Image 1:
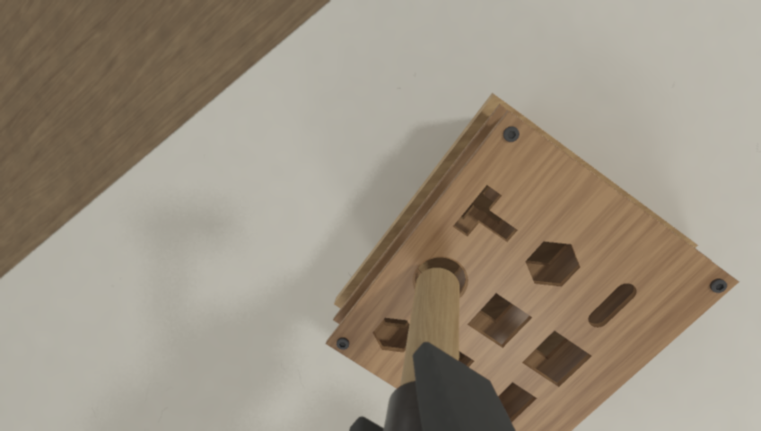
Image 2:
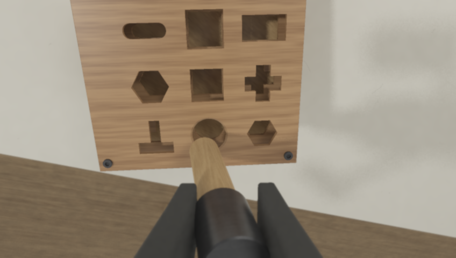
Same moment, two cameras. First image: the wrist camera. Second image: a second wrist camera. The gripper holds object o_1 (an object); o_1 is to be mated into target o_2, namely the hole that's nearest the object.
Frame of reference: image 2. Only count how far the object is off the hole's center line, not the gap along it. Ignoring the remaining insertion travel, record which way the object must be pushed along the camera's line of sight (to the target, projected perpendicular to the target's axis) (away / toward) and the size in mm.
Toward, 4.1 mm
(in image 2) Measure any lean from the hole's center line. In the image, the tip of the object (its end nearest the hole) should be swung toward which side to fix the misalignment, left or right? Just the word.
right
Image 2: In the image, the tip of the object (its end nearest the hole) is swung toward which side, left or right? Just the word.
left
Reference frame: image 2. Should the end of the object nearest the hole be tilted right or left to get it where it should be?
right
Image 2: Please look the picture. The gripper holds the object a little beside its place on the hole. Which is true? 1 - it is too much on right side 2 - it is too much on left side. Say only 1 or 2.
2
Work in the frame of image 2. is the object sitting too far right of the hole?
no
